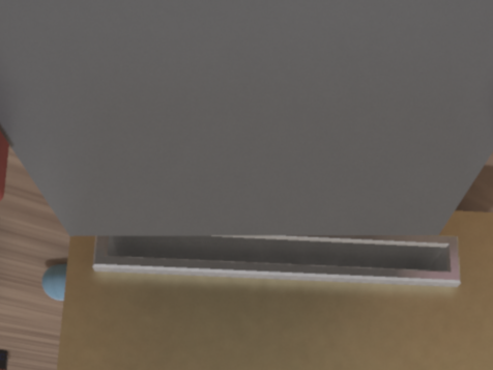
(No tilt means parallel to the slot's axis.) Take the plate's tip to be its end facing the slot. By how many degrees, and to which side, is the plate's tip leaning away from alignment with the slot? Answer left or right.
3 degrees, right

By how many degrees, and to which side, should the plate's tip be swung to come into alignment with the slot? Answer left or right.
3 degrees, left

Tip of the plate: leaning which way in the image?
Right

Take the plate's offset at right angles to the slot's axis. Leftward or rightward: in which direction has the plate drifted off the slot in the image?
Leftward

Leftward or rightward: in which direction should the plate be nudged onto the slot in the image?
Rightward
